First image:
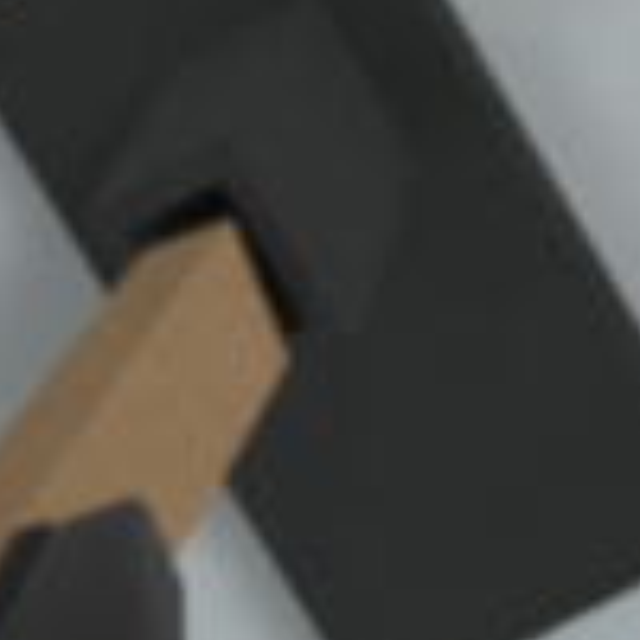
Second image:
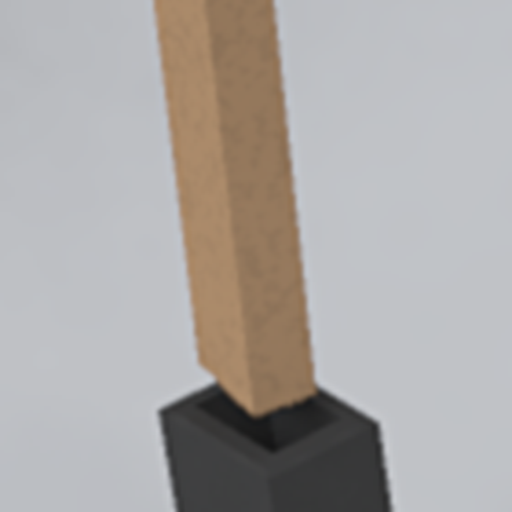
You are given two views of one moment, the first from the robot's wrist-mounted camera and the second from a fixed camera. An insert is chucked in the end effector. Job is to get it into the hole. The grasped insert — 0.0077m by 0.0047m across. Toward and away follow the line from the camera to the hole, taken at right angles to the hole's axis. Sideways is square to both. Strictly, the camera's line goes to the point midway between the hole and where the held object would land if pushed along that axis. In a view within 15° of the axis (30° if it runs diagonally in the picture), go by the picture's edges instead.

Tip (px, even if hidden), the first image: (218, 303)
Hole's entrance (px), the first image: (217, 279)
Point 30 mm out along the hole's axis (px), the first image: (115, 486)
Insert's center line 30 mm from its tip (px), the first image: (89, 497)
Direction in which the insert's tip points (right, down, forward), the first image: [0.06, -0.21, 0.98]
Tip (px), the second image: (258, 384)
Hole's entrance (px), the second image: (267, 411)
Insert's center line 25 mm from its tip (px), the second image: (221, 68)
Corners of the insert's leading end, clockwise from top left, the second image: (209, 370), (258, 352), (306, 397), (257, 415)
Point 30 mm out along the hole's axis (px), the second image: (205, 28)
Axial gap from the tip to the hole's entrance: 1.9 mm
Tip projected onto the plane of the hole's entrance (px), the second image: (261, 407)
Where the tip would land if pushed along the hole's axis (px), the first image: (223, 291)

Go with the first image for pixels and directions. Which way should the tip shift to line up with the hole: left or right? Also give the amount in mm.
Left, 0.6 mm

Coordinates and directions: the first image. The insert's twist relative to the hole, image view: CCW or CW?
CW

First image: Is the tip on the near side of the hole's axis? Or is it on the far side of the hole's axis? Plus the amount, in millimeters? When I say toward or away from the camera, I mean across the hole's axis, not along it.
Far side, 0.4 mm

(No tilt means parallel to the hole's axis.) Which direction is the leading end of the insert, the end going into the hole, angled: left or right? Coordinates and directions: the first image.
right

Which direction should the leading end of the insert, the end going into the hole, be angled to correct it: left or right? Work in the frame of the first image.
left
